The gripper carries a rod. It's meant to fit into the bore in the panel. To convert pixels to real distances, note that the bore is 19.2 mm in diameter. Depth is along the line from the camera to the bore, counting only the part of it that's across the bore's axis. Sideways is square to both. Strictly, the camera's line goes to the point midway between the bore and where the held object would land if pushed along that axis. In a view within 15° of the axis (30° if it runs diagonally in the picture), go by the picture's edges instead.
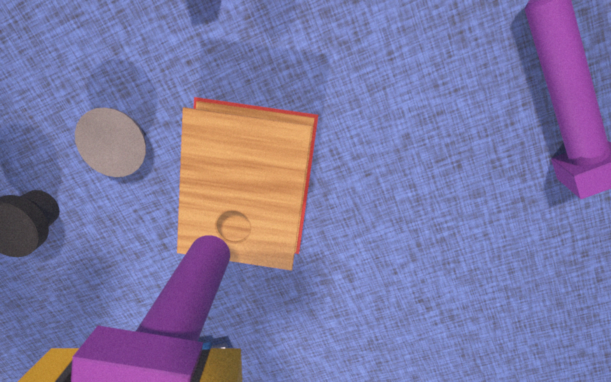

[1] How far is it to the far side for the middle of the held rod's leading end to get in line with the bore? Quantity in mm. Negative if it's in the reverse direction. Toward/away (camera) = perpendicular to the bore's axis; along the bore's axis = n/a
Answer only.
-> 5.1
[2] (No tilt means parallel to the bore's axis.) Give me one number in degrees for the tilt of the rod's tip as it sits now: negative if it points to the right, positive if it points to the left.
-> +2°
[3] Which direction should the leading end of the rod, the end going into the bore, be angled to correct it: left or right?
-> right
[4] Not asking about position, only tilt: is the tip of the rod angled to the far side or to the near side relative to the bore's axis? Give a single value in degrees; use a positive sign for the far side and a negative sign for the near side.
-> 5
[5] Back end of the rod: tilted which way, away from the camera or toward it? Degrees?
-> Toward the camera, 5°
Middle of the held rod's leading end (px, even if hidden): (210, 252)
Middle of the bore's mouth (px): (233, 226)
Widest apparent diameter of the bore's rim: 34 px
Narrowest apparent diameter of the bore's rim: 30 px
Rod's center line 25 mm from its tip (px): (198, 276)
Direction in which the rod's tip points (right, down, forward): [0.00, -0.26, 0.96]
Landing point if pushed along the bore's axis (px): (232, 217)
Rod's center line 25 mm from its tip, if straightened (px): (194, 279)
